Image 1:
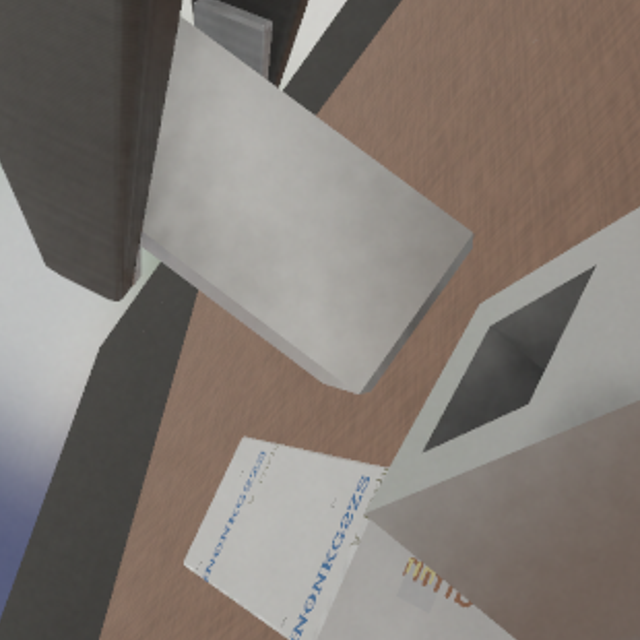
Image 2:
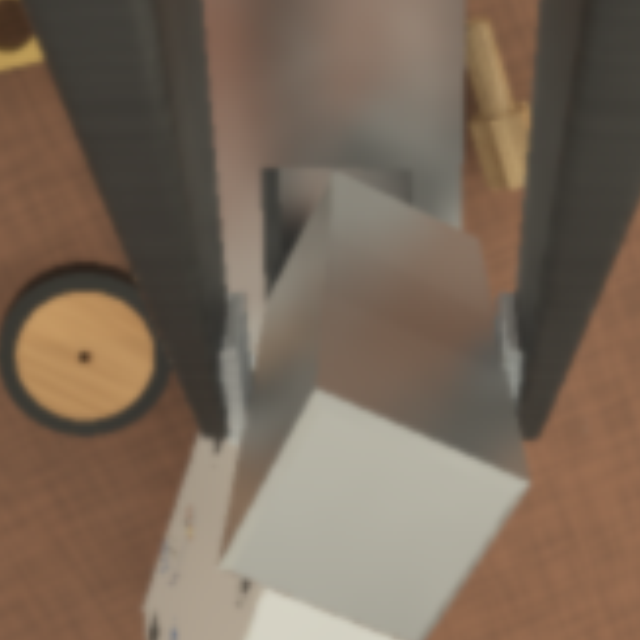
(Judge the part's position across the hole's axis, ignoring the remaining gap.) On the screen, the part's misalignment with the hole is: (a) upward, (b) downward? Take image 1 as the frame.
(b) downward

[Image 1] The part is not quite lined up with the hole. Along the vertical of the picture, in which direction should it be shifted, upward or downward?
Upward

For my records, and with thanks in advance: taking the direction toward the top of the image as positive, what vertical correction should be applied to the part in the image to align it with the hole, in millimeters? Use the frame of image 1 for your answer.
+4 mm

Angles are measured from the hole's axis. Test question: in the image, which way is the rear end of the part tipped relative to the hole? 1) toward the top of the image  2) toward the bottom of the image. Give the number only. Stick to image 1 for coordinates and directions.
2

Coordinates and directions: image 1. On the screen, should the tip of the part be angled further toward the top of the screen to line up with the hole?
No

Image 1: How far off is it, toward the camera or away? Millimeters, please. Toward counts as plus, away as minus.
+4 mm

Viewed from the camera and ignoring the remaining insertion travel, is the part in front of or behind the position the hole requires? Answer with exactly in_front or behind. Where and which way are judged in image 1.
in_front

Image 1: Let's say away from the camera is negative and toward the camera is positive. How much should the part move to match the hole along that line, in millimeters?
-4 mm
